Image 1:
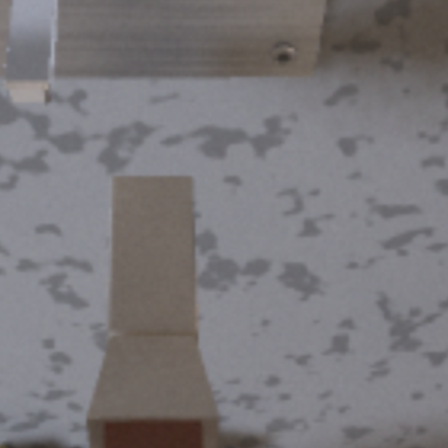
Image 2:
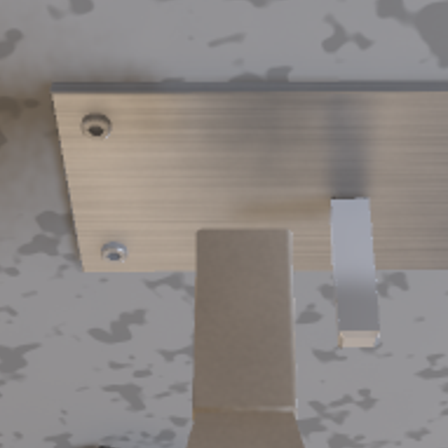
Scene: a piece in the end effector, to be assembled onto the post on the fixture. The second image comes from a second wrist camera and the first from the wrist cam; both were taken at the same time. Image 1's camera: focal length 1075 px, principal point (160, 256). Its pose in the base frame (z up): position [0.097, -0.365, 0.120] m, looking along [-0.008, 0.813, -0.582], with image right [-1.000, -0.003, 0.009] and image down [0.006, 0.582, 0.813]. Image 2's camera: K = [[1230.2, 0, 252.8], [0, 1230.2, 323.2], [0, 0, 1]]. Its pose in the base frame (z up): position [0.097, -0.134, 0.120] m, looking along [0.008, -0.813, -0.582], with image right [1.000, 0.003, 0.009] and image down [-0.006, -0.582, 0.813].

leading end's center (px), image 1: (151, 195)
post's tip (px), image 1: (27, 95)
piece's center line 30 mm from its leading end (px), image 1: (152, 387)
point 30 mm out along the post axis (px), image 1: (9, 299)
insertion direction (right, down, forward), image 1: [-0.01, -0.81, 0.58]
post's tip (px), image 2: (358, 342)
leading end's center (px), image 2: (243, 251)
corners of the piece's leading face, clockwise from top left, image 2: (196, 227), (291, 226), (289, 275), (198, 275)
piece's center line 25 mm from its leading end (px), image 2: (245, 431)
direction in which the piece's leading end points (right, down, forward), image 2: [-0.01, -0.81, 0.58]
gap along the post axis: 0.2 mm
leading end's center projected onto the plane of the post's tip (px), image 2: (243, 250)
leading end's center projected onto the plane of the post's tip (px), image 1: (151, 194)

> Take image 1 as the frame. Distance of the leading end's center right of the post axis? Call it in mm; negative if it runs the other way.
16.6

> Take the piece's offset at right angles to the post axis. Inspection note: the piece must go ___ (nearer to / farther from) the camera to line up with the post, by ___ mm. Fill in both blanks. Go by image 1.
Nearer to, 18.4 mm

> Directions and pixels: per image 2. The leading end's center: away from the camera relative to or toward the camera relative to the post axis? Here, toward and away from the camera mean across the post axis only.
toward

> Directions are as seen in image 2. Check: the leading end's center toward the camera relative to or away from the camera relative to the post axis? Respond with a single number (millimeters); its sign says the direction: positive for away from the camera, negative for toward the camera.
-20.5
